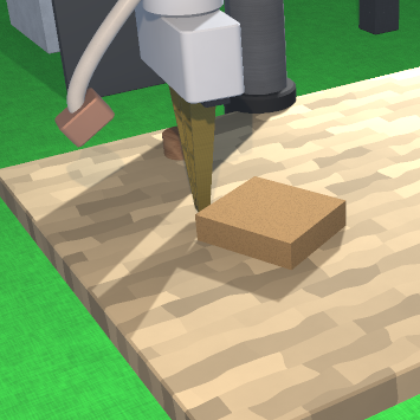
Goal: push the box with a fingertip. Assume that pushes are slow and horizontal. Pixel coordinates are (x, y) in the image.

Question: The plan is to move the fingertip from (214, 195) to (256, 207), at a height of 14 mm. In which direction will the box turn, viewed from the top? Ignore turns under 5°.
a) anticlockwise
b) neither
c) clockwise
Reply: c
